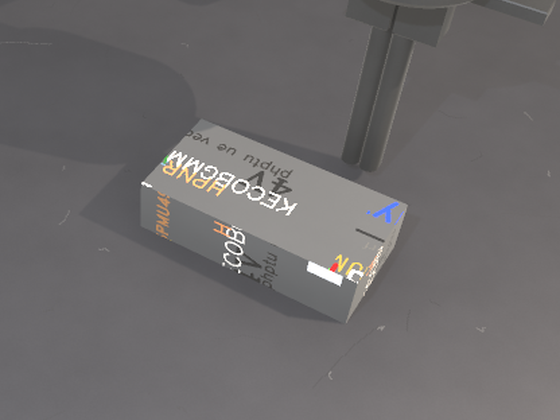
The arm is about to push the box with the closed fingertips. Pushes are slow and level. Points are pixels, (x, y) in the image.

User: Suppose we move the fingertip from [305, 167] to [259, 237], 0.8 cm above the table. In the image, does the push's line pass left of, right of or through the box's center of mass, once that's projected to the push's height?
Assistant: Through it

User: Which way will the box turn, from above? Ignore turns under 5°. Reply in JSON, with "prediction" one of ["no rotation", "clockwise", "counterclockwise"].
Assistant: {"prediction": "no rotation"}
